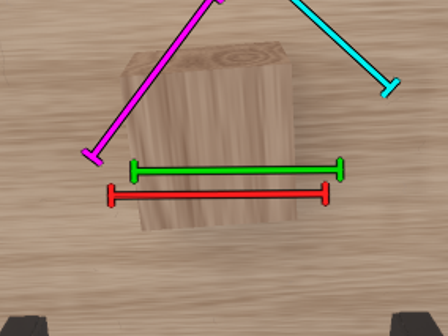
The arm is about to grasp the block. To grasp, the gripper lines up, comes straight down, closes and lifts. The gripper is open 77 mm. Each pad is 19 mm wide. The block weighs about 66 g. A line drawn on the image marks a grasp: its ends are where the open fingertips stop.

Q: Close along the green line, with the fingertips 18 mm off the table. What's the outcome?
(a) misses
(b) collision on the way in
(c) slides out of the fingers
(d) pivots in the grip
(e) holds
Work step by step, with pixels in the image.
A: Open fingertips: (134, 171) and (340, 169)
Way in: clear.
The fingers overlap it by 18 mm from their tips.
Width at the pads: 56 mm
Once gripped, the pads press on it about 5° from head-on.
Weight: about 66 g
Center of mass: (212, 132), 15 mm horizontally from the middle of where it's gripped
The pads can hold that.
Answer: e
